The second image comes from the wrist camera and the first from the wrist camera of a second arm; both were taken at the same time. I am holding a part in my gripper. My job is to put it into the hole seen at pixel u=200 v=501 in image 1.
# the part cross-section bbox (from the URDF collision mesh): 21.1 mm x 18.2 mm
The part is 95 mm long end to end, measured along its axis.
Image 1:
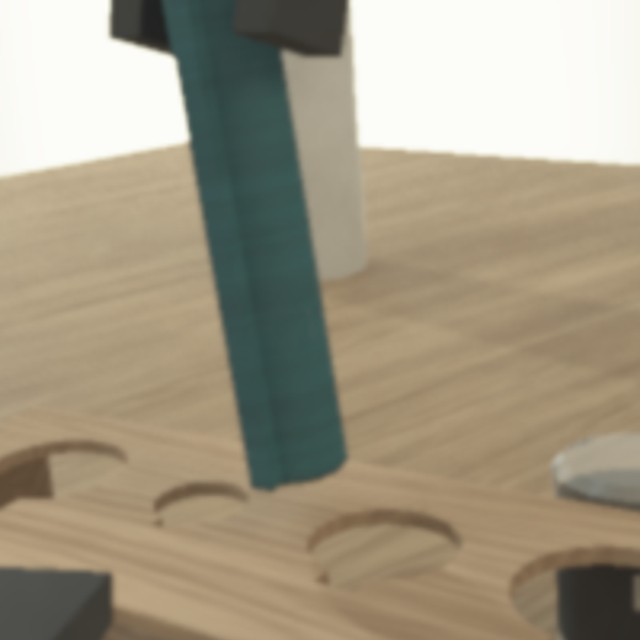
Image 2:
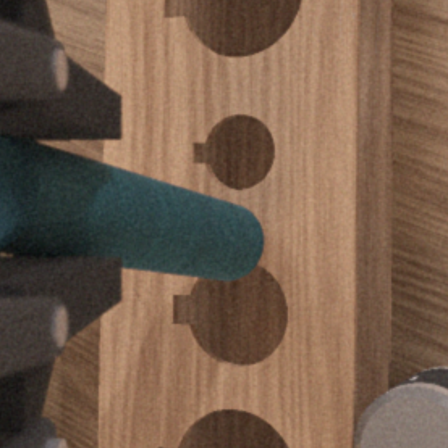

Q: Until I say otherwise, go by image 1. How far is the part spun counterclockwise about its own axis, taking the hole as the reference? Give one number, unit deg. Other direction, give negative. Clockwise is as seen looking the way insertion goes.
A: 0

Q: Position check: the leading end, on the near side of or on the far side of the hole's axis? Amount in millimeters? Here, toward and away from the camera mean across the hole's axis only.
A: Near side, 11.7 mm

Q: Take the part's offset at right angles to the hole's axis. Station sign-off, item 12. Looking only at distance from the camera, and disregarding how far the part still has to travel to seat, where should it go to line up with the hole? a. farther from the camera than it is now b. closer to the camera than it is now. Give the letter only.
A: a

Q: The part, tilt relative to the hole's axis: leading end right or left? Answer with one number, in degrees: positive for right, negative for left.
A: 4

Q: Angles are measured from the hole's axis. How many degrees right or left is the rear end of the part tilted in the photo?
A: 4° left.

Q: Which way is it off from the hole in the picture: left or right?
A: Right

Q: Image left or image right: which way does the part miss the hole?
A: Image right

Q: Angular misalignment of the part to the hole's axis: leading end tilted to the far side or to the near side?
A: Near side

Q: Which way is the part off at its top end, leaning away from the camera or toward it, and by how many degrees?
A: Away from the camera, 3°
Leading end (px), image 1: [298, 467]
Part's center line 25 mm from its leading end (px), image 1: [276, 335]
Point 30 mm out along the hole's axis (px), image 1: [184, 354]
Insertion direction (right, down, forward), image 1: [0.11, 0.97, 0.23]
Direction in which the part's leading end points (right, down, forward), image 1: [0.18, 0.97, 0.18]
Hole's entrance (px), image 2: [238, 152]
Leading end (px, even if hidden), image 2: [229, 242]
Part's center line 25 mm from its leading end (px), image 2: [184, 232]
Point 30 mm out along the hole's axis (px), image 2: [188, 141]
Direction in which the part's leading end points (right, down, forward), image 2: [0.45, 0.12, 0.89]
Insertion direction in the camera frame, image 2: [0.44, 0.04, 0.90]
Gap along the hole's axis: 10.1 mm
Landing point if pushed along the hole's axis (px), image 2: [244, 242]
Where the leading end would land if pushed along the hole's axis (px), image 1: [303, 519]

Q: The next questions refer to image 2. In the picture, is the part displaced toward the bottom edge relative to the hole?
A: Yes

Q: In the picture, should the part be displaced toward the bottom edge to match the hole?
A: No

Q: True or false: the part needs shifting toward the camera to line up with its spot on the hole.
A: False

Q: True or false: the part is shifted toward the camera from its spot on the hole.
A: True
